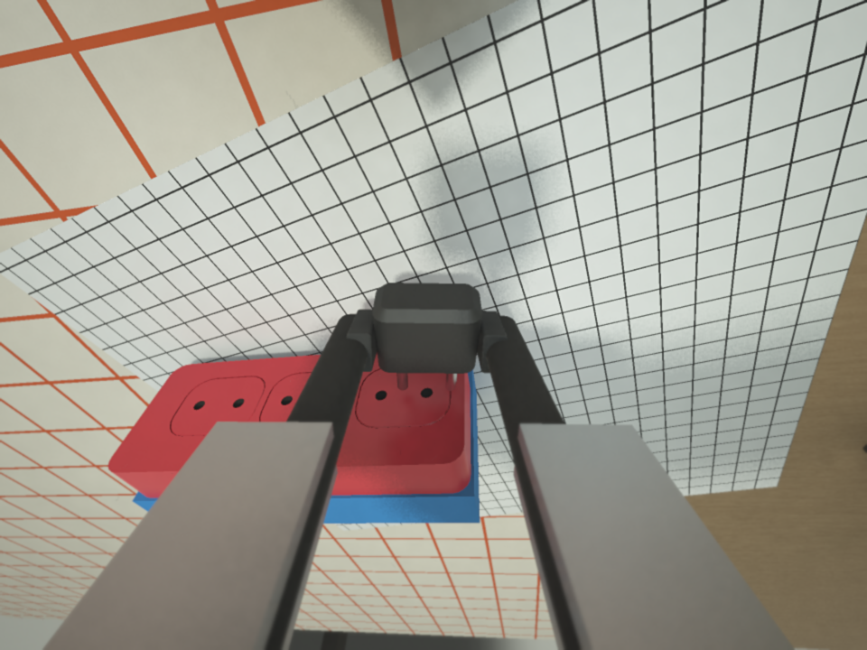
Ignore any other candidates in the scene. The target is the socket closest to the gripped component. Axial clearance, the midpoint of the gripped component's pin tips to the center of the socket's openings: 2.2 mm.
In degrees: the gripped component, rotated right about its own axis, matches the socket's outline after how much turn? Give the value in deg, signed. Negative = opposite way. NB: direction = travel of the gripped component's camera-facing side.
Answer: -4
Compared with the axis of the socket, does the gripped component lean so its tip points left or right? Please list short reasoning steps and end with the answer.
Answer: Tip at [426, 386]
30 mm back along its center line: [427, 333]
If it were straight, that would be at [411, 332]
The difference has a component of 14.2 px right
At about 2.86 px/mm, that's 14.2 / 2.86 = 5.0 mm
Its rear end leans asin(5.0 / 30) = 10° that way, so its tip points left
So: left
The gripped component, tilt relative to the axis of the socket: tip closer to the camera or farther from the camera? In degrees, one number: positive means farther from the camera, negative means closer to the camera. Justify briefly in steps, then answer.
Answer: Tip at [426, 386]
30 mm back along its center line: [427, 333]
If it were straight, that would be at [411, 332]
The difference has a component of 4.5 px closer to the camera
At about 1.92 px/mm, that's 4.5 / 1.92 = 2.3 mm
Its rear end leans asin(2.3 / 30) = 4° that way, so its tip points farther from the camera
So: 4
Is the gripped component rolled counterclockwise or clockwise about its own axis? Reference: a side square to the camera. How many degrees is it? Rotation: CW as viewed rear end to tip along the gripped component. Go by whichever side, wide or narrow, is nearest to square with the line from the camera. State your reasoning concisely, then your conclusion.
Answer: Across its tip, its midline runs from [397, 386] to [455, 387]
Square to the camera, that would run from [397, 386] to [455, 387]
So it's rolled about 0°
So: 0 degrees
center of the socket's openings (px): [403, 394]
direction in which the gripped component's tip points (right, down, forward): [-0.02, 0.72, 0.69]
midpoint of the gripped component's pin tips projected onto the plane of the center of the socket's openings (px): [427, 390]
